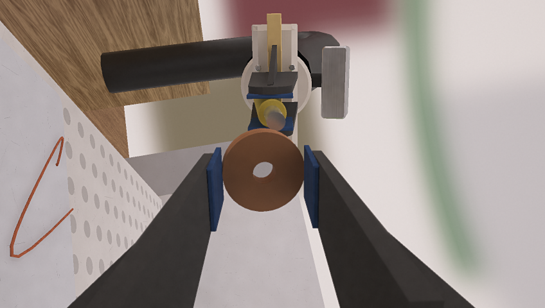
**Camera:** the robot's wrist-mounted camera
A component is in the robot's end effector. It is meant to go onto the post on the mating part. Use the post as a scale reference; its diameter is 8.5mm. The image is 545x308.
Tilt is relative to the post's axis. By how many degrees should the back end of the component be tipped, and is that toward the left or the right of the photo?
4.7°, toward the left.

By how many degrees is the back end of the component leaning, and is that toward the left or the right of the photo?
4.7°, toward the right.

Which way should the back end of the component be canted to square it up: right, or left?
It should be canted left.

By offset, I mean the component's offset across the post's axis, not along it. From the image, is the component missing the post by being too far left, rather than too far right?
Yes

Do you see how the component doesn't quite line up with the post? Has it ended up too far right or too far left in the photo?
It's ended up too far left.

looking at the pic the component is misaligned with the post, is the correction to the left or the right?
to the right

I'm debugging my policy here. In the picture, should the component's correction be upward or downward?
Upward

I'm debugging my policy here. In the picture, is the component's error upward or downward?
Downward
